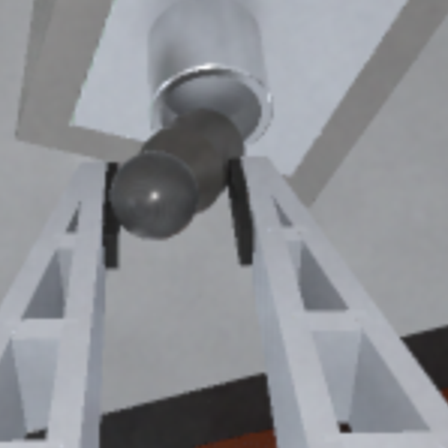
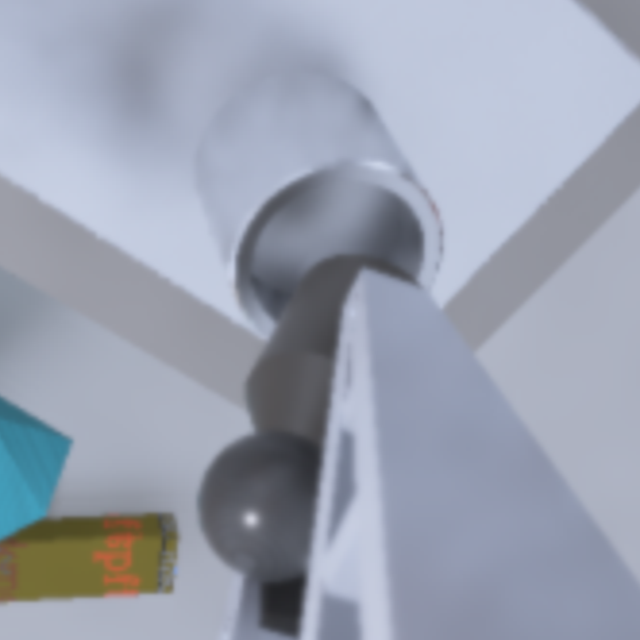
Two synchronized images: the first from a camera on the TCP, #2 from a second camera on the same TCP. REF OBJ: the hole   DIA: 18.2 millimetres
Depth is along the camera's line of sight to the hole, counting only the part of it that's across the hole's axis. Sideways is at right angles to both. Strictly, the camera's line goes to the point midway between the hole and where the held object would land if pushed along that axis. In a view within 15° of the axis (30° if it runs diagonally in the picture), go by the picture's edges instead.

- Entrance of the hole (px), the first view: [210, 115]
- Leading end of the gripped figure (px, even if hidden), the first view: [204, 149]
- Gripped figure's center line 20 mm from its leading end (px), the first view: [169, 181]
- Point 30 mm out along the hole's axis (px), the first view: [223, 243]
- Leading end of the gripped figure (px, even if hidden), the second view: [369, 311]
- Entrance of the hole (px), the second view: [338, 262]
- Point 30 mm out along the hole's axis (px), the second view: [424, 439]
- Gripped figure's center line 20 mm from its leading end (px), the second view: [300, 449]
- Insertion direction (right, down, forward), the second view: [-0.21, -0.62, 0.76]
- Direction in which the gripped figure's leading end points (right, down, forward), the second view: [0.36, -0.70, 0.62]
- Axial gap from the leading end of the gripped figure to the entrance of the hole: 6 mm
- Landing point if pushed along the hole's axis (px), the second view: [352, 278]
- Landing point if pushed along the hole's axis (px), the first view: [202, 125]

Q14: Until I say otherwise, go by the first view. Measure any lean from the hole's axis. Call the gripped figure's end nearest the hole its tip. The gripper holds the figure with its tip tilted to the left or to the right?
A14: The tip is tilted to the right.

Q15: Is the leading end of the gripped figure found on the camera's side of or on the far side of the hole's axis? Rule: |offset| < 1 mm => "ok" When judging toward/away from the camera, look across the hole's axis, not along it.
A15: Far side

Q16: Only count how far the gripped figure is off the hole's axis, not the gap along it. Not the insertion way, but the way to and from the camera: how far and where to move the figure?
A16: 2 mm closer to the camera

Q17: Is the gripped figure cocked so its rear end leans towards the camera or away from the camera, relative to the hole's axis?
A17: Towards

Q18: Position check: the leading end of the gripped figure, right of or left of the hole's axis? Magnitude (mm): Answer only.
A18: 2 mm left

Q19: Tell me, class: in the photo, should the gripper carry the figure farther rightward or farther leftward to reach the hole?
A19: It should carry it farther rightward.

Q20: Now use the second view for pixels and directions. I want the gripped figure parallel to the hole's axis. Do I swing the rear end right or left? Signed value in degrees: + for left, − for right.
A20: -33.6

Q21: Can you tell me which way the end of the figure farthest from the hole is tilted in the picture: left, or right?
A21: Left
